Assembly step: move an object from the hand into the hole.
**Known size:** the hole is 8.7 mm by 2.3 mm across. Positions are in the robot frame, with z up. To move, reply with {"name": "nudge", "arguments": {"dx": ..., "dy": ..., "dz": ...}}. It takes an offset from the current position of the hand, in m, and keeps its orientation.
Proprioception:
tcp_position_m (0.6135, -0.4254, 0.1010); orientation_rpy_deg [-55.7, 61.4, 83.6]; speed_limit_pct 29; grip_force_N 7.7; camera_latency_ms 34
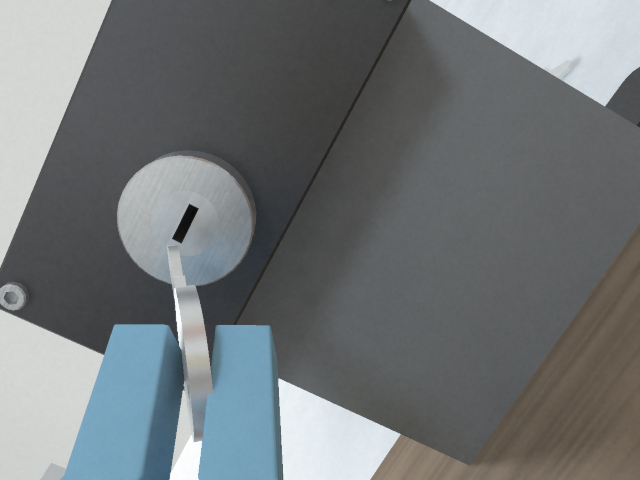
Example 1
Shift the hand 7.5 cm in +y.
{"name": "nudge", "arguments": {"dx": 0.0000, "dy": 0.0750, "dz": 0.0000}}
